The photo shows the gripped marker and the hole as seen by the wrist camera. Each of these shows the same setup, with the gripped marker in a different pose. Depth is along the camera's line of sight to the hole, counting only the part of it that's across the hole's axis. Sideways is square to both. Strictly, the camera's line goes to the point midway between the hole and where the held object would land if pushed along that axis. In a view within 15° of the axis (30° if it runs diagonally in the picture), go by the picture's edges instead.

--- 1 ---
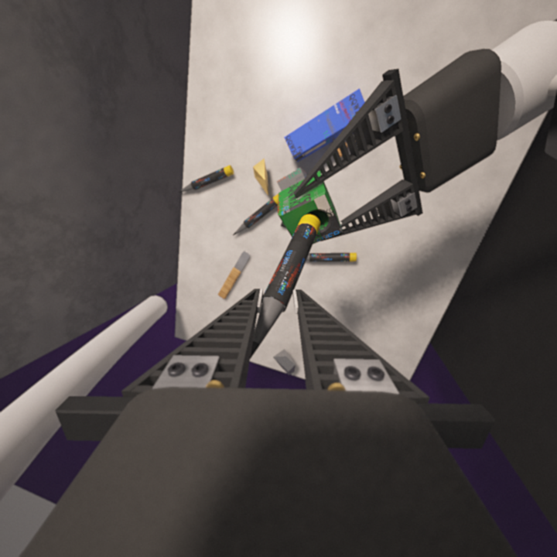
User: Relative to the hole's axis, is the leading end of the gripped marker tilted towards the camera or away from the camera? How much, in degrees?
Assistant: 1° towards
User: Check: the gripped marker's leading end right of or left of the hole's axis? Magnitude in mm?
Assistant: 5.7 mm left
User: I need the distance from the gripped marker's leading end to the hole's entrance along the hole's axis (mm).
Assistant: 3.0

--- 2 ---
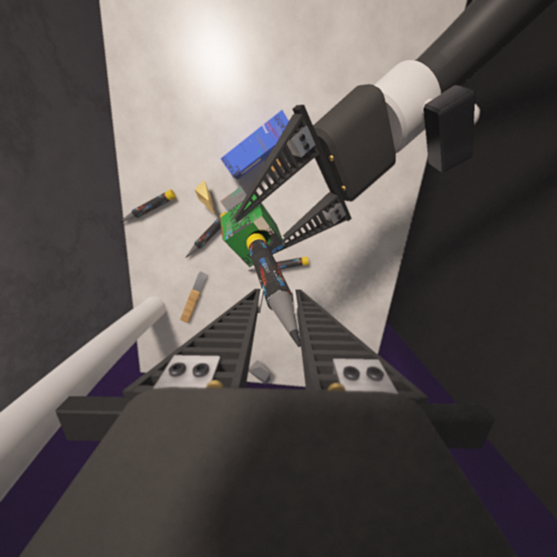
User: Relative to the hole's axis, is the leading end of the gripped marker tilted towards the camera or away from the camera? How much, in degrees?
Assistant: 9° away
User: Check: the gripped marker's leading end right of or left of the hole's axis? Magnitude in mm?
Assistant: 4.6 mm left
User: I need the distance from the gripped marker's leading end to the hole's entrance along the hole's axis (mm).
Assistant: 1.7

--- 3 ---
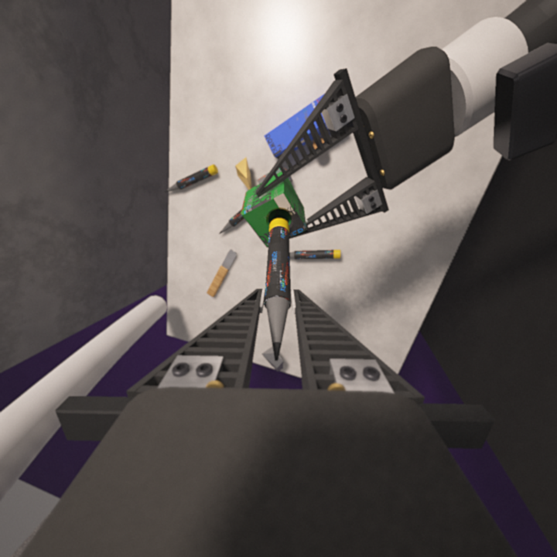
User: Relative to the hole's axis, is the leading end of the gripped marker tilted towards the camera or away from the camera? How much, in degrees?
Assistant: 0°
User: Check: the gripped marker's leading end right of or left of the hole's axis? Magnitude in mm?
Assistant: 0.4 mm left
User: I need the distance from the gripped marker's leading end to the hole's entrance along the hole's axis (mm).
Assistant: 1.8

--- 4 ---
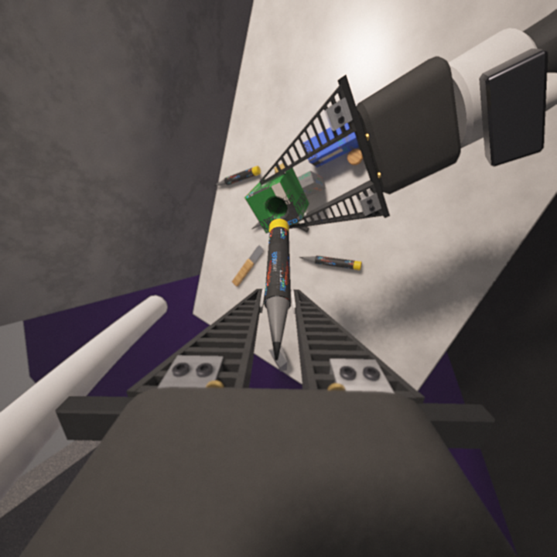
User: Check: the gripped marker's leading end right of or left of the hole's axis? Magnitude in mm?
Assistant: 11.6 mm right
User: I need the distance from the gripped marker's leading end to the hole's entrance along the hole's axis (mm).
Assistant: 27.4

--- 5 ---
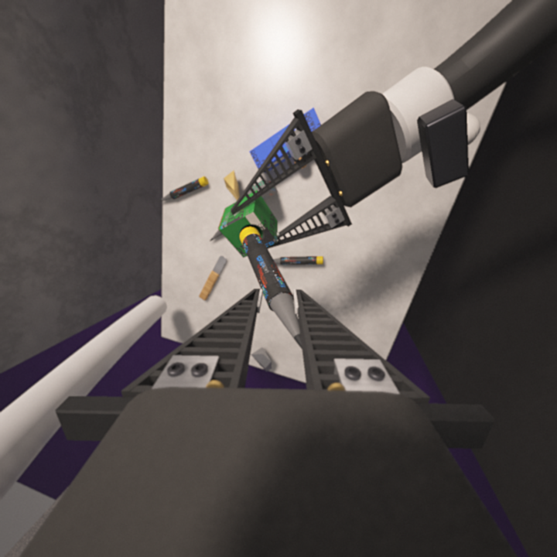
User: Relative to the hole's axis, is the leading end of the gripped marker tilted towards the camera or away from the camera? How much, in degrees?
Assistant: 9° away
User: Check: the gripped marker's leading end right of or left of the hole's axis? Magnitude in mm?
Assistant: 3.0 mm left
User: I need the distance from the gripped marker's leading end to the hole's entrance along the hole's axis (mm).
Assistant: 22.1

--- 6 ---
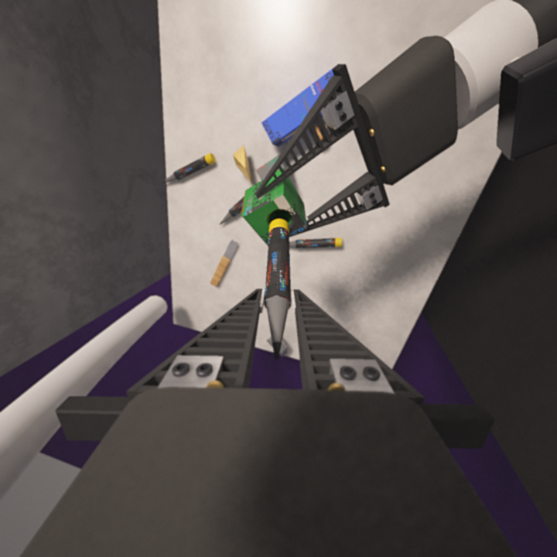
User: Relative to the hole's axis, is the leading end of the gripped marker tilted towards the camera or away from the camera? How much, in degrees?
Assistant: 5° away
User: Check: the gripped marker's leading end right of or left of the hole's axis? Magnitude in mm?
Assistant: 1.0 mm left
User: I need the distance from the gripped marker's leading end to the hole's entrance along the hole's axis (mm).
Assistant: 2.7

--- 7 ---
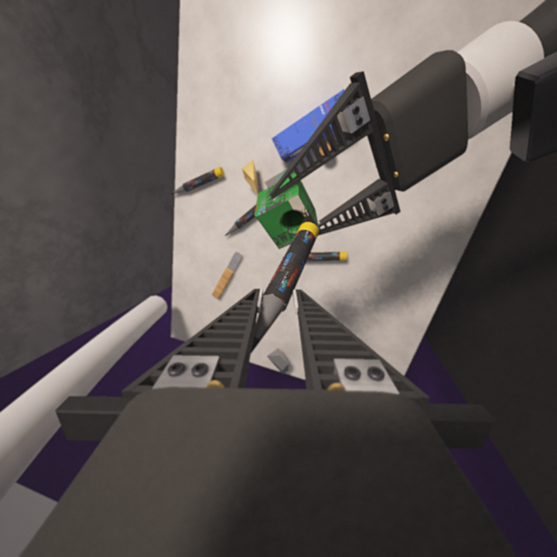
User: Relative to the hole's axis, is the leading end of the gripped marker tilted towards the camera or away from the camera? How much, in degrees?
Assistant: 3° away
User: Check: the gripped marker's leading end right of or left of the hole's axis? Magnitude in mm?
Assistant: 13.7 mm right
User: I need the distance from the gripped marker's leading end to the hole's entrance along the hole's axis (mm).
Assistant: 5.6

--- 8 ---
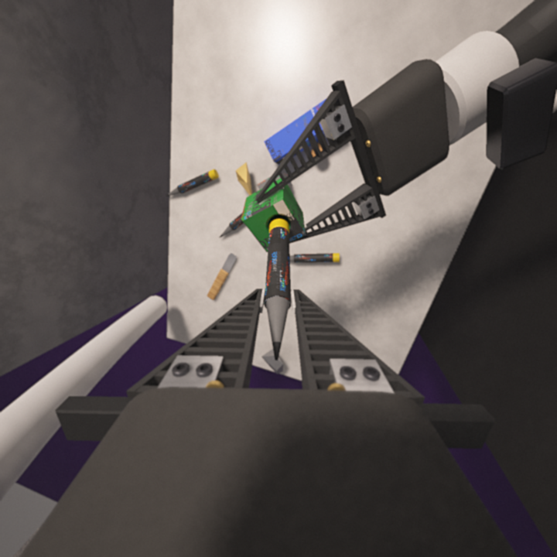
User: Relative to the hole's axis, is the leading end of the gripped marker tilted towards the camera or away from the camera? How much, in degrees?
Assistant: 0°
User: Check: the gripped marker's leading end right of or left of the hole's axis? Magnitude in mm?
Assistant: 0.0 mm
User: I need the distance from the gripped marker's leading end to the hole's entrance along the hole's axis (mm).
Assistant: 2.3
